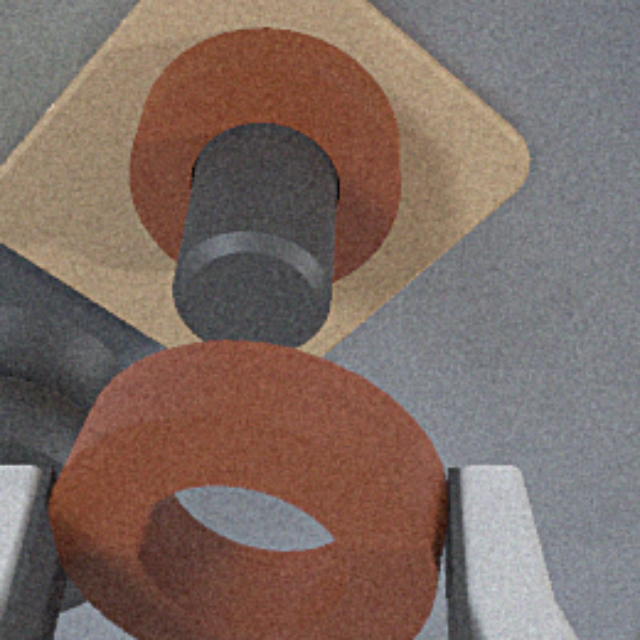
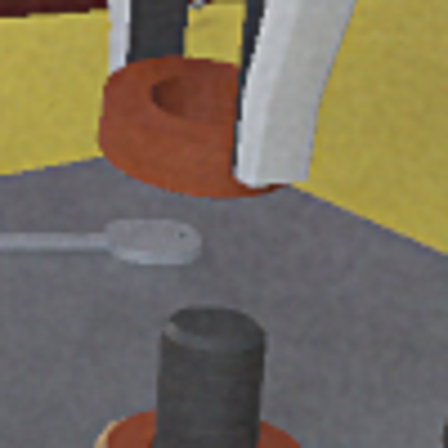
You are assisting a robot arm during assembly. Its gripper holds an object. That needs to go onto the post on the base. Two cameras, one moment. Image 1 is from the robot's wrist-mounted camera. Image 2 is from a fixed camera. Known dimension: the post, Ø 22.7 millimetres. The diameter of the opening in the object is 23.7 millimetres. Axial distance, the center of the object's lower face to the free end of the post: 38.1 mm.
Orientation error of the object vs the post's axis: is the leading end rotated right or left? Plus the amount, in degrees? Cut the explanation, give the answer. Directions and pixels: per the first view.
9 degrees right
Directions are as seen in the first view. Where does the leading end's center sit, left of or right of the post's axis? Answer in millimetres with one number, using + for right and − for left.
4.2
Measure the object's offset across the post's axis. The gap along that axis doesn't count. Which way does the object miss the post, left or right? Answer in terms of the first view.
right
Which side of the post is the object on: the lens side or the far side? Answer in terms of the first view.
the lens side
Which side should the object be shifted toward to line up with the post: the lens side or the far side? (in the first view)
the far side
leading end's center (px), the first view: (265, 482)
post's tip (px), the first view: (251, 305)
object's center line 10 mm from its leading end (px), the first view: (245, 547)
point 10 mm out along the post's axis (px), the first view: (245, 351)
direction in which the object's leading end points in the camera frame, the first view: [0.15, -0.65, 0.74]
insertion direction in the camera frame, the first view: [0.00, -0.66, 0.75]
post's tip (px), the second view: (214, 322)
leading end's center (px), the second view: (197, 151)
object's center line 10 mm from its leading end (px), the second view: (204, 109)
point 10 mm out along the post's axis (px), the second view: (217, 279)
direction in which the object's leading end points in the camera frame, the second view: [-0.05, 0.91, 0.41]
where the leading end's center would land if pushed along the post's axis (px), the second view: (186, 316)
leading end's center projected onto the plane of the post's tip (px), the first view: (283, 283)
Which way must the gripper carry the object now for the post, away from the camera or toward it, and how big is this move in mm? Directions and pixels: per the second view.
Toward the camera, 2.0 mm.
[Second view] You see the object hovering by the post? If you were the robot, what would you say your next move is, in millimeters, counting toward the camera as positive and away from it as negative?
+2.0 mm
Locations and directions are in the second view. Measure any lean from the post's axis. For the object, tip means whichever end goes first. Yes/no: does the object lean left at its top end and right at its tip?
no
